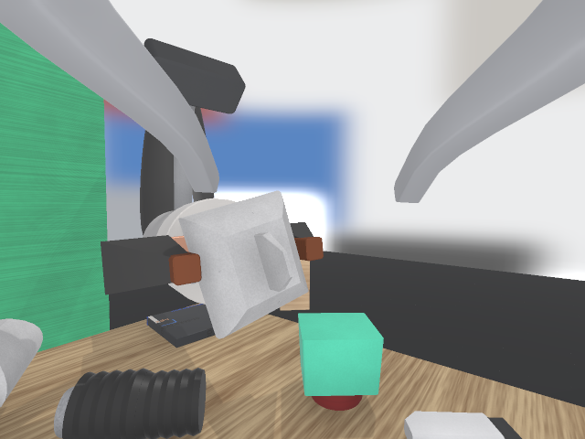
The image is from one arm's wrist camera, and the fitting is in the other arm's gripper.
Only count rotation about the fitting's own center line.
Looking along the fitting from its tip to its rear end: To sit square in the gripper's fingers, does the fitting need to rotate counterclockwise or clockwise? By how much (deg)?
Clockwise, 12°
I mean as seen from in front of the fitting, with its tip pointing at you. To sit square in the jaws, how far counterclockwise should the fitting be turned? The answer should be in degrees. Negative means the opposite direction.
-12
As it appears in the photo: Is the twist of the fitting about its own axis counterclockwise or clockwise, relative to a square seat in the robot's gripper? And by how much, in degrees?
Counterclockwise, 12°
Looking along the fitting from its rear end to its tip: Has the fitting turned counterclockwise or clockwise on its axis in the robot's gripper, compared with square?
Clockwise
